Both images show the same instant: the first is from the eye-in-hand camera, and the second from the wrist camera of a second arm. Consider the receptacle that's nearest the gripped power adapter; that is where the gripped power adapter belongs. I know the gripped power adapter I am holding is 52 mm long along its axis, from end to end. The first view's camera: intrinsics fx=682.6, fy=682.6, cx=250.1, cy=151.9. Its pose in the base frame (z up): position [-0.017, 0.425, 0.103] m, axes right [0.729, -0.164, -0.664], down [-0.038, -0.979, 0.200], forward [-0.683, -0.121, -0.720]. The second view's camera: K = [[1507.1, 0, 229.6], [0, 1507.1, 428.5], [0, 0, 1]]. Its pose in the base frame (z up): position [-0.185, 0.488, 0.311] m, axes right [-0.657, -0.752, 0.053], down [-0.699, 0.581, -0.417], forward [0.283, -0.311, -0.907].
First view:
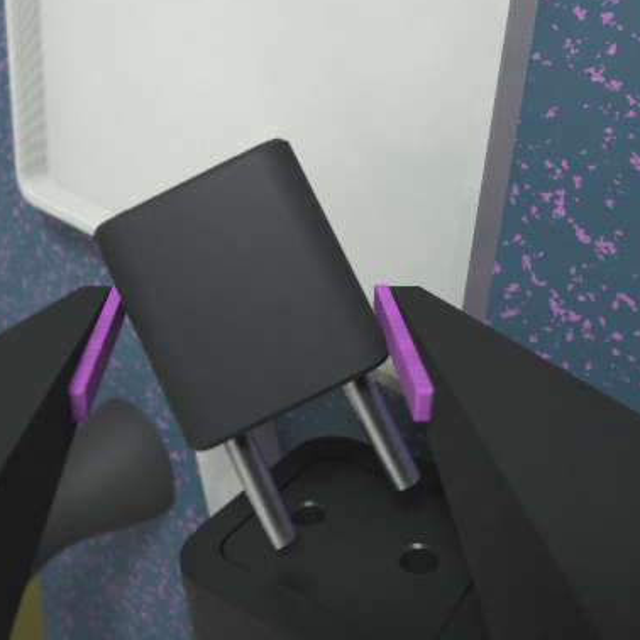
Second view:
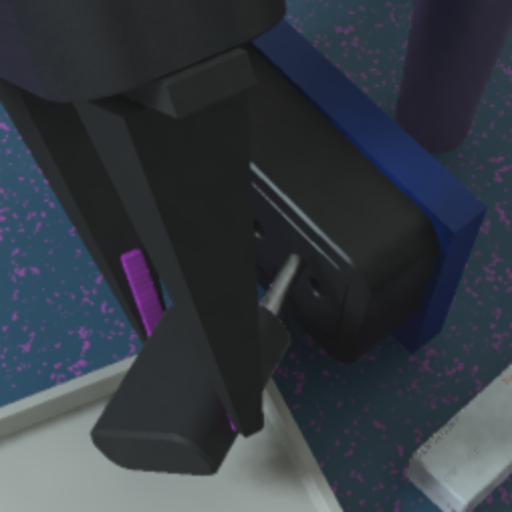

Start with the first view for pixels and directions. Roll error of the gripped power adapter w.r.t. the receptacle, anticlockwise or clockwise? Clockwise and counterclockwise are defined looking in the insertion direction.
Anticlockwise
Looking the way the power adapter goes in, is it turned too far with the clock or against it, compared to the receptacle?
Against it
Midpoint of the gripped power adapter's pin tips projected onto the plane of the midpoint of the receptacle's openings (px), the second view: (285, 246)
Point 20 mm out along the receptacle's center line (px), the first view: (340, 406)
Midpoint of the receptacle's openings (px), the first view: (360, 534)
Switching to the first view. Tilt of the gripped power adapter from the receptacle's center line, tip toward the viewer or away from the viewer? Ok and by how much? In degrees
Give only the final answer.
Toward, 13.6°
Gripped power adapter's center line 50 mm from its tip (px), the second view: (154, 448)
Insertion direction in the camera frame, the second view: [0.75, -0.58, 0.31]
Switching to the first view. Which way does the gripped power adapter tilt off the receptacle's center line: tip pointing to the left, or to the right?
Right
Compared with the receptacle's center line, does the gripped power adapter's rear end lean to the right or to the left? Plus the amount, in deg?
Left, 17.4°
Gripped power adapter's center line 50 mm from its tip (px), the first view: (194, 194)
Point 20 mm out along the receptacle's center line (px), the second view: (216, 309)
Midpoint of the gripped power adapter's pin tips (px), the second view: (264, 261)
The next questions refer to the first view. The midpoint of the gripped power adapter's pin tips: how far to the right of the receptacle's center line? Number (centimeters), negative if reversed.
-0.1
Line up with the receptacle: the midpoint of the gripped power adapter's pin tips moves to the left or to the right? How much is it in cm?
Right, 0.1 cm
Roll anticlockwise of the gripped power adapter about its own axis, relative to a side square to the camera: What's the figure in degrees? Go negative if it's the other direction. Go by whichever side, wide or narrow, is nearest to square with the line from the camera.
-7.5
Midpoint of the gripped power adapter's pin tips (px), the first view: (346, 514)
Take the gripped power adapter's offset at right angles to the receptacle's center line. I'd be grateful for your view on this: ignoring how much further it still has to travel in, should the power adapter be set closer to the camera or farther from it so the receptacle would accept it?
farther
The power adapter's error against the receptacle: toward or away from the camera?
Toward
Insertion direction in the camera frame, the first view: [0.16, 0.98, 0.12]
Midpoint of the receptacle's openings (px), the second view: (286, 258)
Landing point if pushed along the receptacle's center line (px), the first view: (352, 551)
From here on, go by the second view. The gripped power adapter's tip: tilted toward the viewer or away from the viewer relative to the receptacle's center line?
Away
